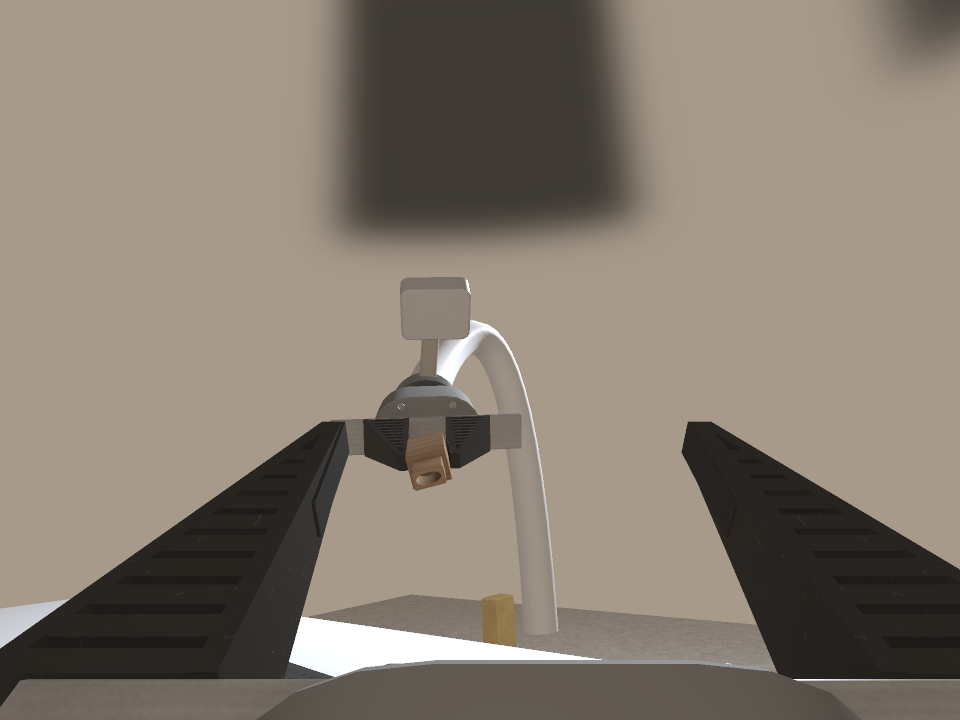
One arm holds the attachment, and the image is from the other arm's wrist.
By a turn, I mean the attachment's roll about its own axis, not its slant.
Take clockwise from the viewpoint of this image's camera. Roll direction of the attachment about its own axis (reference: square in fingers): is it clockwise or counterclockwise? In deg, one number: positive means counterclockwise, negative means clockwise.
13
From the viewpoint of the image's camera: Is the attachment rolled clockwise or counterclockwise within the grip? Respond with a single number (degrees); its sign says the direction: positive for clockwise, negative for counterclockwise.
-13
